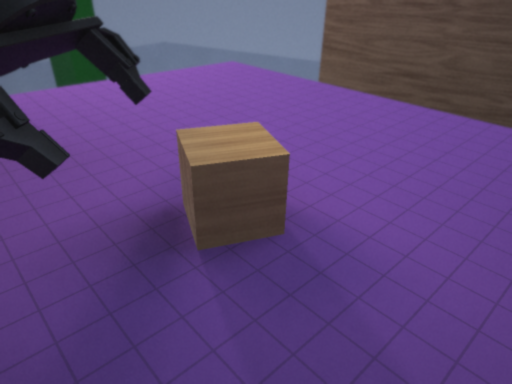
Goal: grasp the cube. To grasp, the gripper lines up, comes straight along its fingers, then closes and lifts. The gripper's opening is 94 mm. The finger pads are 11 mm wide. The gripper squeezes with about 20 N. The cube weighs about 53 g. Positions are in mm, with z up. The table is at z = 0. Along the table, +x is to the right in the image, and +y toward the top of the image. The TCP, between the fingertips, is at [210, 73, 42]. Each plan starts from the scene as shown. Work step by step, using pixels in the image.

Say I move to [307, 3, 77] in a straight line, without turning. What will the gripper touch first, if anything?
Path of the gripper's tip: [110, 125] to [310, 103]
Height above the table: 42 mm to 77 mm
Nothing is in the way.
Answer: Nothing

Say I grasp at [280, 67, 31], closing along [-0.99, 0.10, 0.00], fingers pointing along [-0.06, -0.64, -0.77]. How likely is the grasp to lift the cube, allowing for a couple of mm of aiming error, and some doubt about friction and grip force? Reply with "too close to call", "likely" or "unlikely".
Open fingertips: [155, 145] and [325, 155]
Their height above the table: 31 mm
Way in: clear.
The fingers overlap it by 16 mm from their tips.
They meet a corner or a slope.
That's too steep for friction to hold.
Answer: unlikely

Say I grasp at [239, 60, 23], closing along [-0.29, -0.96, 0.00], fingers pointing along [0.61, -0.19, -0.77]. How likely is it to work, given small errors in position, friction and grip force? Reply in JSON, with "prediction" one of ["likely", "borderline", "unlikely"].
Open fingertips: [108, 214] and [199, 138]
Their height above the table: 23 mm
Way in: clear.
Between the pads: nothing. They close 5 mm to the side of it.
Answer: {"prediction": "unlikely"}

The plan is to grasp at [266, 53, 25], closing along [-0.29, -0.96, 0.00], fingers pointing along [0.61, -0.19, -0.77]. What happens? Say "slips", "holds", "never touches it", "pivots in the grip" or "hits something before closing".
Open fingertips: [166, 220] and [240, 139]
Their height above the table: 25 mm
Way in: clear.
The fingers overlap it by 27 mm from their tips.
They meet a corner or a slope.
That's too steep for friction to hold.
Answer: slips

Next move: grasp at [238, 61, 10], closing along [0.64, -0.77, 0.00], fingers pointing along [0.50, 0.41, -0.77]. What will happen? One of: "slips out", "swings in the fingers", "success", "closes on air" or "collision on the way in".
Open fingertips: [129, 160] and [210, 227]
Their height above the table: 10 mm
Way in: a finger hits the cube at [194, 201].
Answer: collision on the way in

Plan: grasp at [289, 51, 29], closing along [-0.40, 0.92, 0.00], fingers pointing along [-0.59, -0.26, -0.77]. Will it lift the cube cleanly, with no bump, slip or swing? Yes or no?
Open fingertips: [224, 135] and [301, 213]
Their height above the table: 29 mm
Way in: clear.
The fingers overlap it by 19 mm from their tips.
Width at the pads: 45 mm
Once gripped, the pads press on it head-on.
Weight: about 53 g
Center of mass: [229, 181]
The pads can hold that.
Answer: Yes
